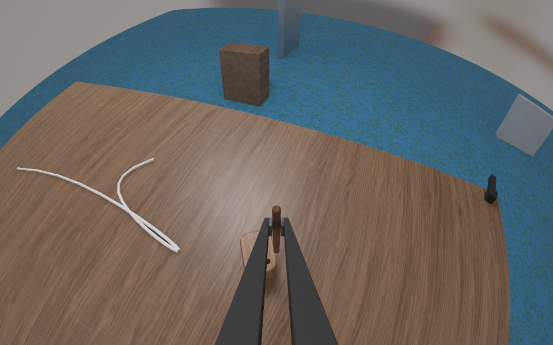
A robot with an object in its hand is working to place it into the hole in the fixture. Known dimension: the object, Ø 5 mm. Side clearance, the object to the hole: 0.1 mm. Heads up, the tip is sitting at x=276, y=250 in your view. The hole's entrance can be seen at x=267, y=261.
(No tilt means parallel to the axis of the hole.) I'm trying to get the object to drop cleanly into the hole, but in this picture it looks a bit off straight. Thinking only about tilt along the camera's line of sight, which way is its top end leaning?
Toward the camera

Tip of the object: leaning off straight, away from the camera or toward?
Away

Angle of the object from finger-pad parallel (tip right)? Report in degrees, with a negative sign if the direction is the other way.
0

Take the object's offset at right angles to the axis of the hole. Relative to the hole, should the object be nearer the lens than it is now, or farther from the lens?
Nearer

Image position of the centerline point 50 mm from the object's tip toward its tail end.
x=276, y=225

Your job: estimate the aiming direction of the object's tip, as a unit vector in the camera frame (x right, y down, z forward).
[0.00, 0.60, 0.80]

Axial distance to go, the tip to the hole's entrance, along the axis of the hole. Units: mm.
Unclear at this size: about 0 to 13 mm. A closer look would settle it.

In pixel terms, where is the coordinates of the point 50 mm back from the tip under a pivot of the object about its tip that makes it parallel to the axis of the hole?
x=278, y=221

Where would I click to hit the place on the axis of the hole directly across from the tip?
x=267, y=257

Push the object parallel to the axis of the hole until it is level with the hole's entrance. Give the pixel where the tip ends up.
x=276, y=254
